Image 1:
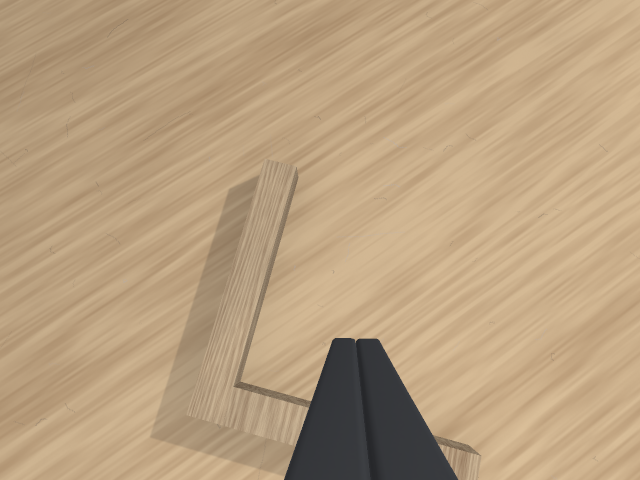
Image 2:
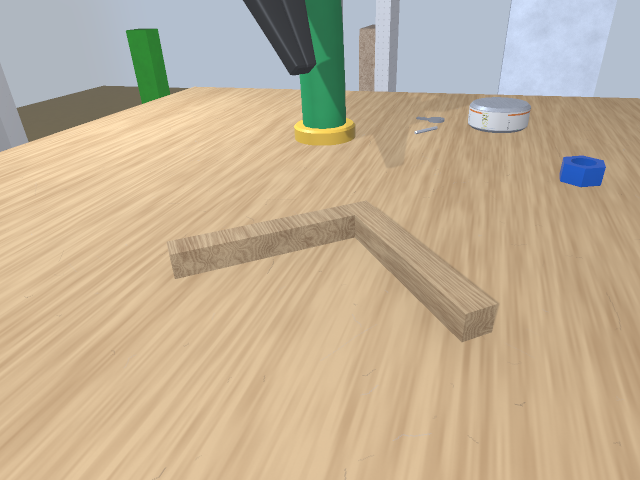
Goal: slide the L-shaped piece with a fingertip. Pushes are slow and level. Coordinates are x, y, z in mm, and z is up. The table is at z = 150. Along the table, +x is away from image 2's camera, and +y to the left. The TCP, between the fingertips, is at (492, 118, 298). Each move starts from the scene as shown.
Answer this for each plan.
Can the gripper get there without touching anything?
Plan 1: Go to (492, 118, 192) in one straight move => Yes.
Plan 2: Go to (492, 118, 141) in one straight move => No.
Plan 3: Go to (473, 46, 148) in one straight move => No.
